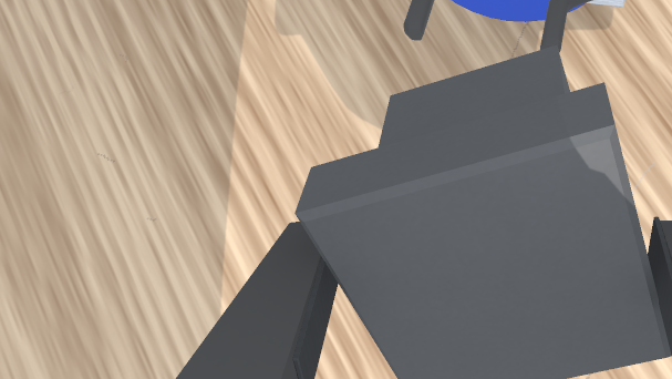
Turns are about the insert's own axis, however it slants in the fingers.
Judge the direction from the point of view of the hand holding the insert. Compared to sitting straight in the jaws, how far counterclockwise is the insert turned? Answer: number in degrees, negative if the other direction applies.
18
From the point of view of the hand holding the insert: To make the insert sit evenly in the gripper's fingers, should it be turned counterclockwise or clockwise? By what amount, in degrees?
18° clockwise
